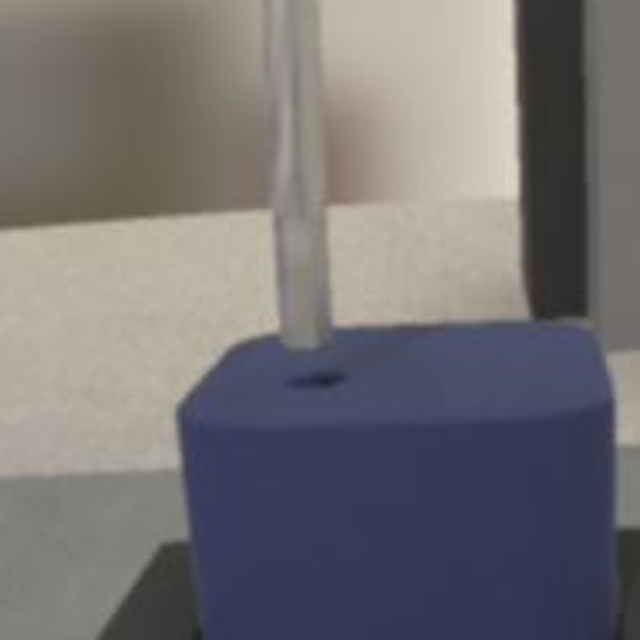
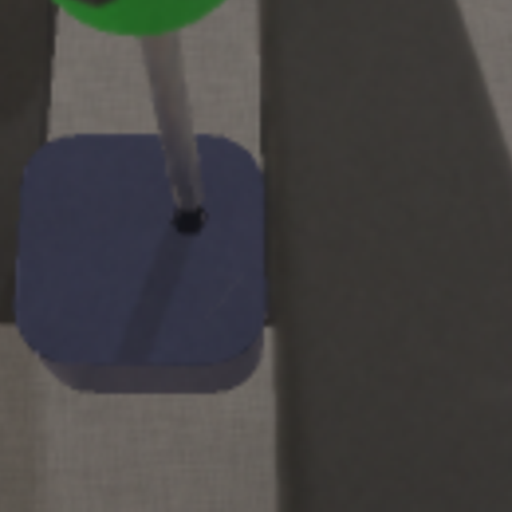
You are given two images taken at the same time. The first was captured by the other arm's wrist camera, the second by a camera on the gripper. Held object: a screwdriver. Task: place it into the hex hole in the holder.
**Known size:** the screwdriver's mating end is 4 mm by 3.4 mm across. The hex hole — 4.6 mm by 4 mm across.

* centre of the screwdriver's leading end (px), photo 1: (307, 345)
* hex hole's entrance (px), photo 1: (315, 379)
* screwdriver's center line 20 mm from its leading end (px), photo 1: (293, 70)
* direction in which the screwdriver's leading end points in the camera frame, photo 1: [0.02, 0.95, 0.32]
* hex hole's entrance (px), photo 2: (188, 219)
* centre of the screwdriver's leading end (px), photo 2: (188, 198)
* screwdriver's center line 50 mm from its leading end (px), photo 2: (159, 40)
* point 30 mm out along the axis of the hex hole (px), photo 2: (178, 152)
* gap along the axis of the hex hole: 3.1 mm
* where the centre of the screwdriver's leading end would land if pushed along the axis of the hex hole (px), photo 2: (189, 204)
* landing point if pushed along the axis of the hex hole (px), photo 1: (310, 386)

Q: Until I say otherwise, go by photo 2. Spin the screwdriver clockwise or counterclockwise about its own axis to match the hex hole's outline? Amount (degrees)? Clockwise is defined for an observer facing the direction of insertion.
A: Hard to tell from this view: probably between 18 degrees clockwise and 15 degrees counterclockwise. A closer look or another angle would help.

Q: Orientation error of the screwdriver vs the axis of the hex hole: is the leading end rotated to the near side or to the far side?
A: near side

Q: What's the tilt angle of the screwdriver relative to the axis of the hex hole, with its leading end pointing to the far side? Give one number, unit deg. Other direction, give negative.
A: -3

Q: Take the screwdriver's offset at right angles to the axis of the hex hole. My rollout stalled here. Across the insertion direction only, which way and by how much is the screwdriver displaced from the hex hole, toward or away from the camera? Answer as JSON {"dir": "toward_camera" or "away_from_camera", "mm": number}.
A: {"dir": "away_from_camera", "mm": 2.0}

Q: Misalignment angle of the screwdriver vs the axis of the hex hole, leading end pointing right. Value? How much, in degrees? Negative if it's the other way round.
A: 1
